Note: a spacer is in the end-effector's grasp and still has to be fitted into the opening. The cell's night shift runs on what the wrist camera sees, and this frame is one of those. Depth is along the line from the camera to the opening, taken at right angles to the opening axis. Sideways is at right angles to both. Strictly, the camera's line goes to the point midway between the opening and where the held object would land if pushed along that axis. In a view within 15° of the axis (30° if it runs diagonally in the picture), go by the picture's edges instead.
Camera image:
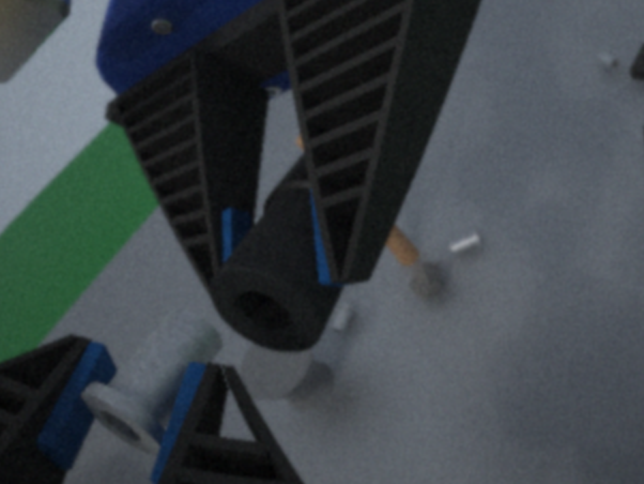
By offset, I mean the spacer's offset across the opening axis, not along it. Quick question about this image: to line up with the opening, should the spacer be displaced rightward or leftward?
It should be displaced rightward.
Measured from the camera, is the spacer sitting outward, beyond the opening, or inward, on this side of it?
Inward
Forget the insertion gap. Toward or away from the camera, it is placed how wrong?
Too much toward the camera
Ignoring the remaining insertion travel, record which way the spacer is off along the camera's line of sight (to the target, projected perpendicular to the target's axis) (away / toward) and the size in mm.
Toward, 3.6 mm
